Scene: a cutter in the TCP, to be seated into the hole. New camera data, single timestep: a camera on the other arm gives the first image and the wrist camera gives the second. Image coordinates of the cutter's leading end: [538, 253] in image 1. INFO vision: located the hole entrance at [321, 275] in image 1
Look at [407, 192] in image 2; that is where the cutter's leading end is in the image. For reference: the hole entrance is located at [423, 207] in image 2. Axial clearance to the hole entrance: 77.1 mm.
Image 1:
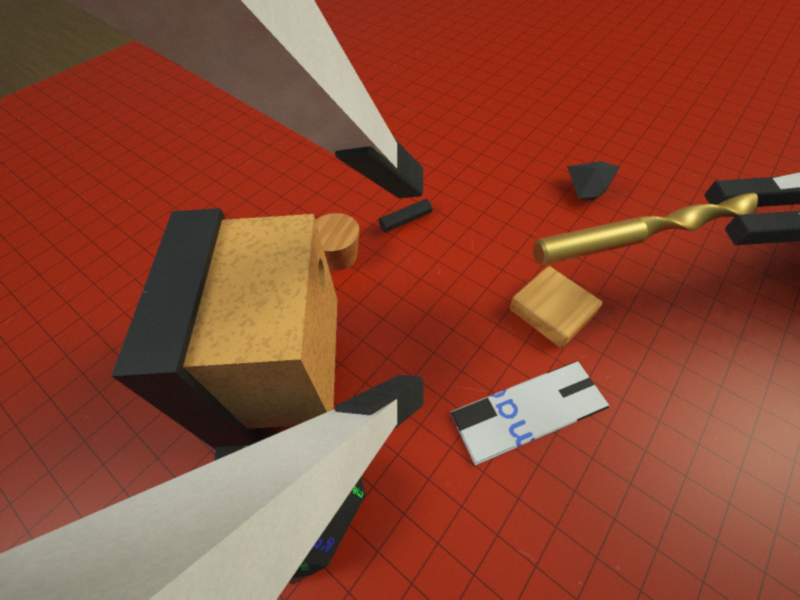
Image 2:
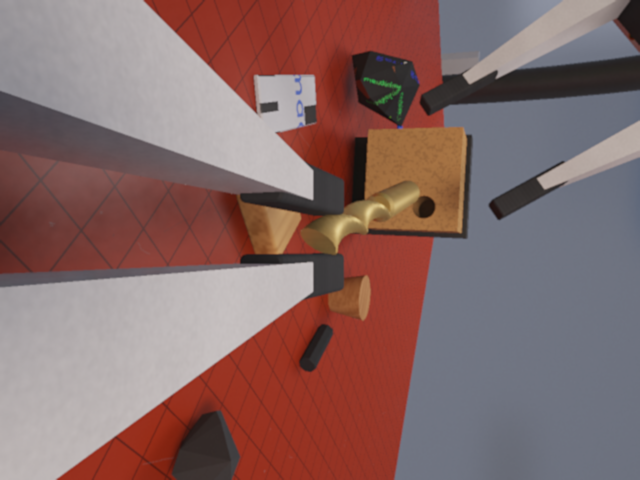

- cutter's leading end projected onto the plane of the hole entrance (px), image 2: [431, 208]
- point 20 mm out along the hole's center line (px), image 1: [377, 272]
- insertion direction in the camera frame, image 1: [-1.00, 0.06, 0.00]
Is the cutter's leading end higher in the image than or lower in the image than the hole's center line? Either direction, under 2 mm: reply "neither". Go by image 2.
neither
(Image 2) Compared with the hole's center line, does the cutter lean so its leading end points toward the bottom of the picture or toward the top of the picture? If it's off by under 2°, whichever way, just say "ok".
up
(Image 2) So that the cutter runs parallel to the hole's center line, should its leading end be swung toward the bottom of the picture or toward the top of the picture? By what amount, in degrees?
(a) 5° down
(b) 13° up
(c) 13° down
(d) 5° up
c
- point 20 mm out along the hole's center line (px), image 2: [418, 203]
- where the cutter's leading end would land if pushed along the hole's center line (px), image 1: [319, 267]
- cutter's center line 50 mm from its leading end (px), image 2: [371, 212]
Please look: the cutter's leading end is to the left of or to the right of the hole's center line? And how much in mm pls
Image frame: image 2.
right, 4.3 mm
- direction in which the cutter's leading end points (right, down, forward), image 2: [0.39, -0.23, 0.89]
